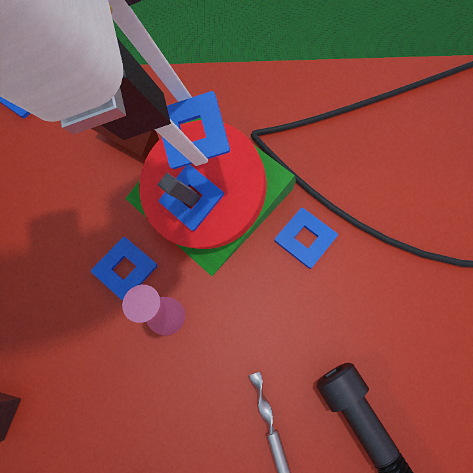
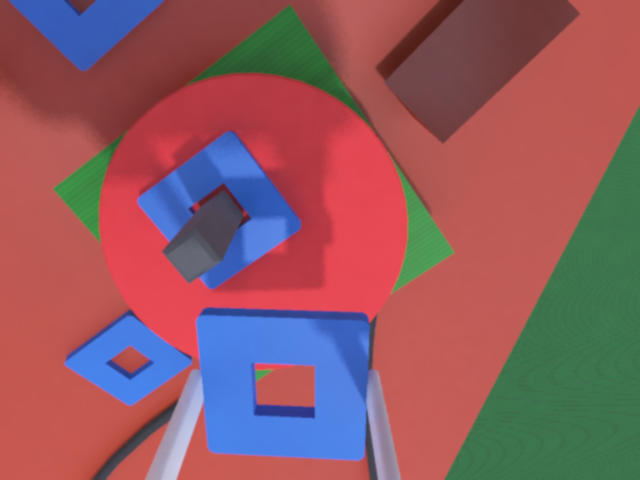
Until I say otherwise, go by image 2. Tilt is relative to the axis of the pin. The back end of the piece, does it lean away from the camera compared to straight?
Yes

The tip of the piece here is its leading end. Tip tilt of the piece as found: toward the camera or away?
As found, the tip is tilted 5° toward the camera.

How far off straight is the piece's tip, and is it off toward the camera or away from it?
5°, toward the camera

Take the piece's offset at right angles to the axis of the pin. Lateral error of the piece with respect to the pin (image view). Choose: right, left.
Right

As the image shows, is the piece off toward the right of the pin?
Yes

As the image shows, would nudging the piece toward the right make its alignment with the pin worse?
Yes

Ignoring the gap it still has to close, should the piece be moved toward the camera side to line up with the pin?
Yes

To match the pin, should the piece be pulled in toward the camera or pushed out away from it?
Pulled in

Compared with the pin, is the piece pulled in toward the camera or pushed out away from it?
Pushed out

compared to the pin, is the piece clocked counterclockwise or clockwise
clockwise

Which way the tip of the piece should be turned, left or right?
It should be turned to the left.

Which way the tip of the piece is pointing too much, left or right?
It points too much to the right.

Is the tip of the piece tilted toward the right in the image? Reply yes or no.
yes
